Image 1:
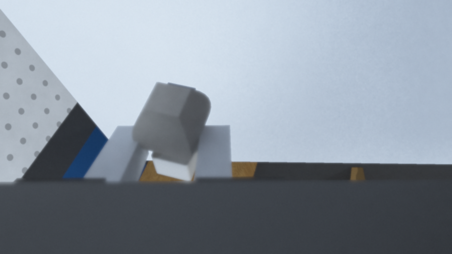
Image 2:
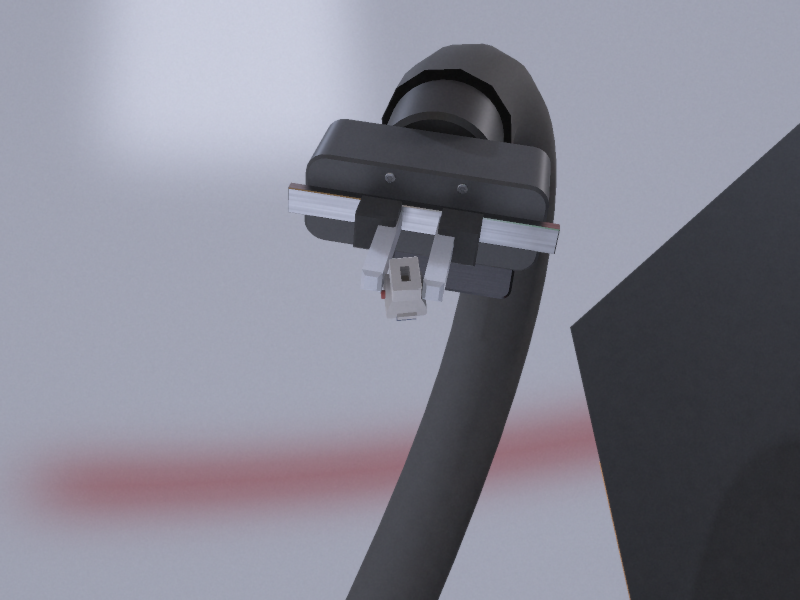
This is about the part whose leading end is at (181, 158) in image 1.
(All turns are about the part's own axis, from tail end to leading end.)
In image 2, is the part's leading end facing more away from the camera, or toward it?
toward
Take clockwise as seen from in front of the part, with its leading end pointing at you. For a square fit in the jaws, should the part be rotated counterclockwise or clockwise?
clockwise
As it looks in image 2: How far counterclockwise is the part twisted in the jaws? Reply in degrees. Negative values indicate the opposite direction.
17
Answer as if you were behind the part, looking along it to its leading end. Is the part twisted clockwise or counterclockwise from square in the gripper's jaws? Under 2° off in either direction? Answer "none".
clockwise
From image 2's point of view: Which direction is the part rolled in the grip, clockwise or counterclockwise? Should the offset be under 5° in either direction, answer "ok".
counterclockwise
